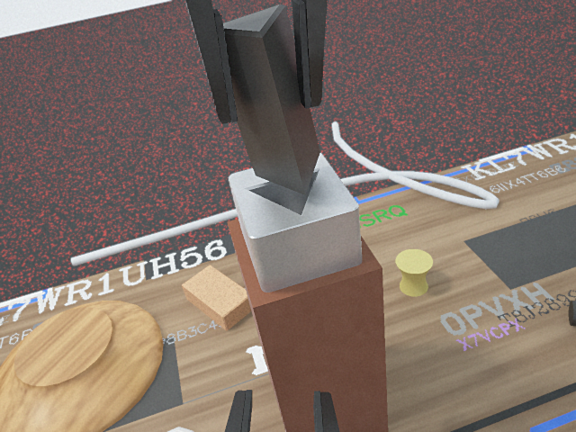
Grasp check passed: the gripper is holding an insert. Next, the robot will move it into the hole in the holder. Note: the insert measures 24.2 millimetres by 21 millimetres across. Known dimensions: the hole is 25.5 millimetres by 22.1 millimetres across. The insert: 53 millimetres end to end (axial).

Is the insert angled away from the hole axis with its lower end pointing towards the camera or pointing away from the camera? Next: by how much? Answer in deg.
Away, 1 deg
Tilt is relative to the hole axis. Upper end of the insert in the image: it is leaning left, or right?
left
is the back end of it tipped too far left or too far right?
left
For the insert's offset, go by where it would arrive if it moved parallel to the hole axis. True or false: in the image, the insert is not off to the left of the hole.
True
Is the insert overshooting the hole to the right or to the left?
right
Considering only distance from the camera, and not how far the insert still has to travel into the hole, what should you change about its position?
Move it closer to the camera
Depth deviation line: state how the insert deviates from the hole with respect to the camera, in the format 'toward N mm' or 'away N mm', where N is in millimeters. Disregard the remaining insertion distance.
away 2.4 mm
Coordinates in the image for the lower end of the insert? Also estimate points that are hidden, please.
[294, 176]
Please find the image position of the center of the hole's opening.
[288, 189]
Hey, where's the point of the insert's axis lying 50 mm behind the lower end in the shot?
[252, 30]
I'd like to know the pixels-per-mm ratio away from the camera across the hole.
1.6
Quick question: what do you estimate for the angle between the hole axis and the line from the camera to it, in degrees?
56 deg
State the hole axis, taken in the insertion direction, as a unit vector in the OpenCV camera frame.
[0.14, 0.79, 0.59]
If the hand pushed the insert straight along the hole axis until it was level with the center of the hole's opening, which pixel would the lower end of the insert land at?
[295, 184]
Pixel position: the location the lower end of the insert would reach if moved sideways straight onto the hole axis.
[287, 181]
